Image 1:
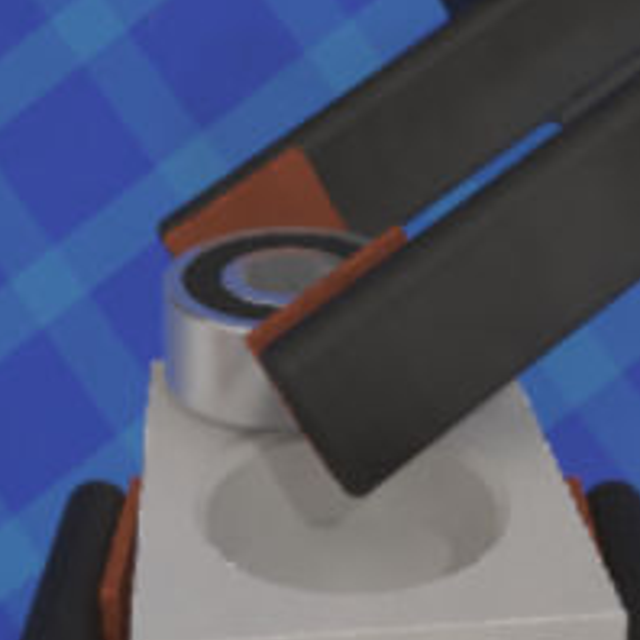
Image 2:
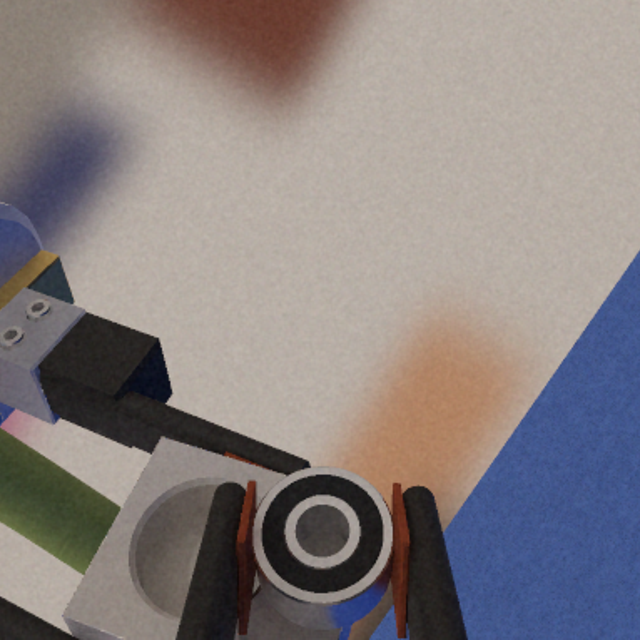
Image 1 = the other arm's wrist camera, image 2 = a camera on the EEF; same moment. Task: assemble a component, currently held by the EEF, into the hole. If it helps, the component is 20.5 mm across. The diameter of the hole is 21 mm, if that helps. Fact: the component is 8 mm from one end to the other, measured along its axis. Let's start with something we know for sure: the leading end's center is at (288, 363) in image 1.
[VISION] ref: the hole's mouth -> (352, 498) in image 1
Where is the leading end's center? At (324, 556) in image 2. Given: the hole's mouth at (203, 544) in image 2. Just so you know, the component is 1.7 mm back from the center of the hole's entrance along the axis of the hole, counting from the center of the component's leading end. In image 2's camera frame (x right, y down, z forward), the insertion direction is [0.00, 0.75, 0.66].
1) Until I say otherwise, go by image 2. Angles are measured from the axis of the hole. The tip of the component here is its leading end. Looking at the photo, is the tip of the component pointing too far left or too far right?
It's pointing too far right.

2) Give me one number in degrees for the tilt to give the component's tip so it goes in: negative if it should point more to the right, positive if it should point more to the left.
+2.1°

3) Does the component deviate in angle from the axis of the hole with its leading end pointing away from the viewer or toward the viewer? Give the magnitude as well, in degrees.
Toward, 0.8 deg

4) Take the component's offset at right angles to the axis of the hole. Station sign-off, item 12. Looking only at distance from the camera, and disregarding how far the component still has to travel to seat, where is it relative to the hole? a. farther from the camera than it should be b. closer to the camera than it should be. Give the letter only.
b

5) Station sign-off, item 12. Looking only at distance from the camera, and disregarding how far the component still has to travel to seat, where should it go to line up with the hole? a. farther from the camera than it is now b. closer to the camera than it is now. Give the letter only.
a

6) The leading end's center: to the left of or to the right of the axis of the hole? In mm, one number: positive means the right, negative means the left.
17.8

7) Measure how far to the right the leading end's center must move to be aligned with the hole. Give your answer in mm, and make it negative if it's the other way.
-17.8

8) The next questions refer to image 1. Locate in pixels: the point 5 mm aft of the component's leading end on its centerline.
(288, 308)

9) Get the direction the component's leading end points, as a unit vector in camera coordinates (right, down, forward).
[-0.01, 0.97, 0.23]

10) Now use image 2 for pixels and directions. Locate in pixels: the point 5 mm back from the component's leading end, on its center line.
(323, 540)

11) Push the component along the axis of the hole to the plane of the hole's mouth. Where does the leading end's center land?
(324, 561)

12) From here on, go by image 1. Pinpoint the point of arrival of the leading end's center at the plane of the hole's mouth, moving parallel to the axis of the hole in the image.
(288, 382)
